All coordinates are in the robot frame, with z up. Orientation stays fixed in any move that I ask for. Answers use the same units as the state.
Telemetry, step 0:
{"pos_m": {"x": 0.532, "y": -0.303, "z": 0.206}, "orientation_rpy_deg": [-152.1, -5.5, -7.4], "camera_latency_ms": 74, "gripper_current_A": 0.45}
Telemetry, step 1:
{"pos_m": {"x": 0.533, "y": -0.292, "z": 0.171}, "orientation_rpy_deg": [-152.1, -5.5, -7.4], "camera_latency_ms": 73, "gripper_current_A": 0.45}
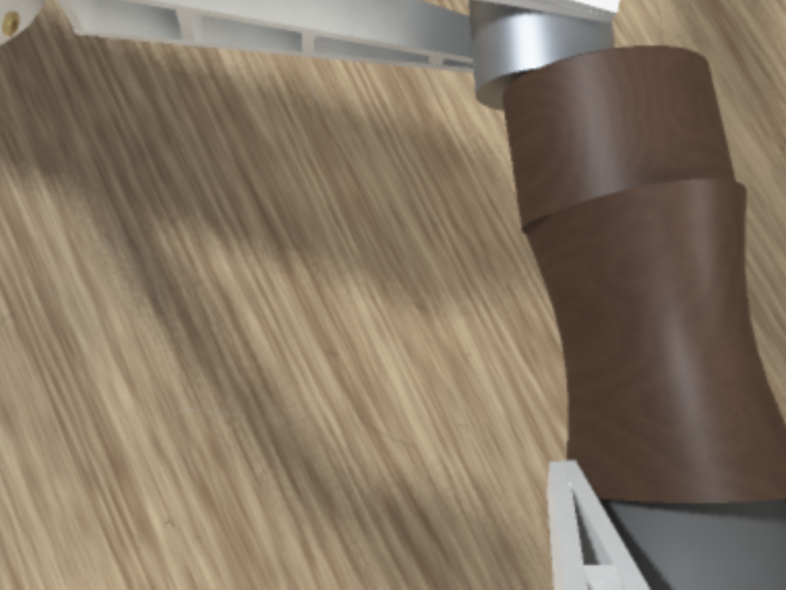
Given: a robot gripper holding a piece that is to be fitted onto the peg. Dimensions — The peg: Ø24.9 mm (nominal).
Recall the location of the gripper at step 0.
{"x": 0.532, "y": -0.303, "z": 0.206}
